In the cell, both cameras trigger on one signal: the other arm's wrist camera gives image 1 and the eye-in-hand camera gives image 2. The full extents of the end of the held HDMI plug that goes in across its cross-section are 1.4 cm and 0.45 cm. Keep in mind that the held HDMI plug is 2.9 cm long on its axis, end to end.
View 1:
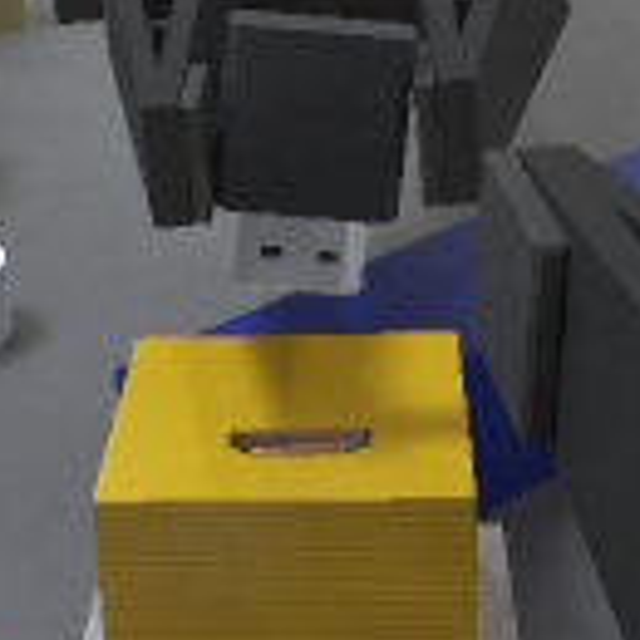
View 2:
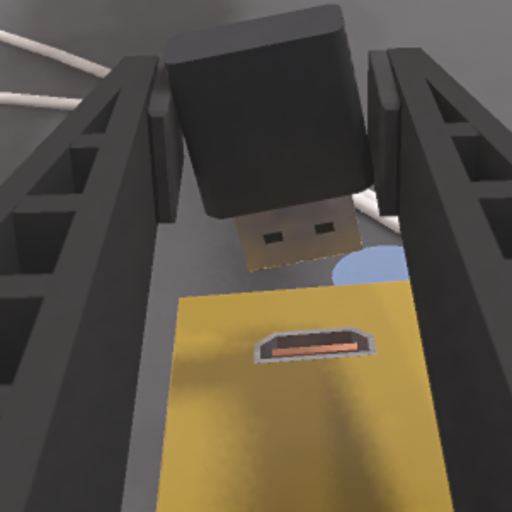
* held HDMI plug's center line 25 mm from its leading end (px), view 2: (261, 69)
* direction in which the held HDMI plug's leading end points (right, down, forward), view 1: [-0.06, 0.94, 0.33]
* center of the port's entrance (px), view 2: (314, 344)
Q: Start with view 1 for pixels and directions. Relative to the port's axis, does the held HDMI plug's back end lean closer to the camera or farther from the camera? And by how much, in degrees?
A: farther, 2°
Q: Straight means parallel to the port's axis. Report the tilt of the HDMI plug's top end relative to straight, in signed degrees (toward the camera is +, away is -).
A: -2°
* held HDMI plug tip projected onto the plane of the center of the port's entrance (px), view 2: (314, 365)
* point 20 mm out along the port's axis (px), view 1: (293, 274)
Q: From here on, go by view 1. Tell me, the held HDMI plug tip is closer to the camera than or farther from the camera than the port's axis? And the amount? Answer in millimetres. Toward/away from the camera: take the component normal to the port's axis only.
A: farther, 4.4 mm
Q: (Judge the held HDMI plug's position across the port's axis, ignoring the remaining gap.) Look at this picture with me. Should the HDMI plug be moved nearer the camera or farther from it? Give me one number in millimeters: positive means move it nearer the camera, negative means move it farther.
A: +4.4 mm
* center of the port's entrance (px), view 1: (299, 442)
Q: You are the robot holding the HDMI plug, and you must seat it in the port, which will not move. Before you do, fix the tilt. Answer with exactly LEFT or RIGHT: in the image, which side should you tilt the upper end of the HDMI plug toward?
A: LEFT
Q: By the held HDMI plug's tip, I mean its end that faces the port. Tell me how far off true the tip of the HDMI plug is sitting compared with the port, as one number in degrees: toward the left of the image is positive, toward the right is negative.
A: 7°
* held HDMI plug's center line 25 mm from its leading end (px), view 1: (318, 65)
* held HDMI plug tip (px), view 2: (305, 251)
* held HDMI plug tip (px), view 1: (296, 285)
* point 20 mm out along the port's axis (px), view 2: (303, 212)
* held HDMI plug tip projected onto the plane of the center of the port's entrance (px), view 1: (302, 426)
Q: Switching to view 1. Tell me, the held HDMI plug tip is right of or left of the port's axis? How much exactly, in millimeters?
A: right, 0.4 mm
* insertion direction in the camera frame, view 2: [0.08, 0.90, 0.44]
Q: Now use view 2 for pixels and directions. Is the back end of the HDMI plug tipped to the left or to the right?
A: left
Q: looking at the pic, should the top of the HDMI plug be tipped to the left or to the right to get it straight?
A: right
